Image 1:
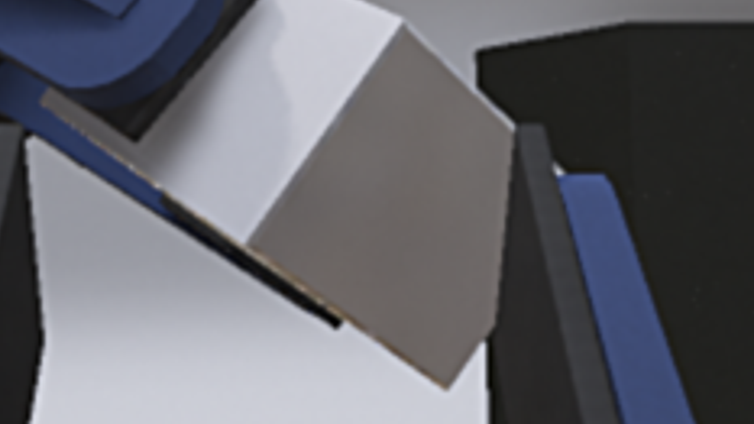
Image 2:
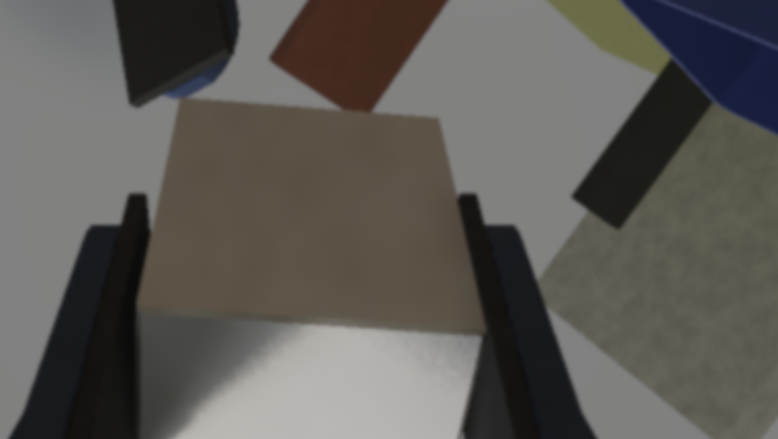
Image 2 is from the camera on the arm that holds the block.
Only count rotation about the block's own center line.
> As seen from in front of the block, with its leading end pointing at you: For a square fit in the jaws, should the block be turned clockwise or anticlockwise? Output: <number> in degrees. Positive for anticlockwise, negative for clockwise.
-5
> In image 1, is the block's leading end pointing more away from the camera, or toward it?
Toward
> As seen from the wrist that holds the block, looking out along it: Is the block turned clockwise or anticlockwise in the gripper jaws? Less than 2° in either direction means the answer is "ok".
Clockwise
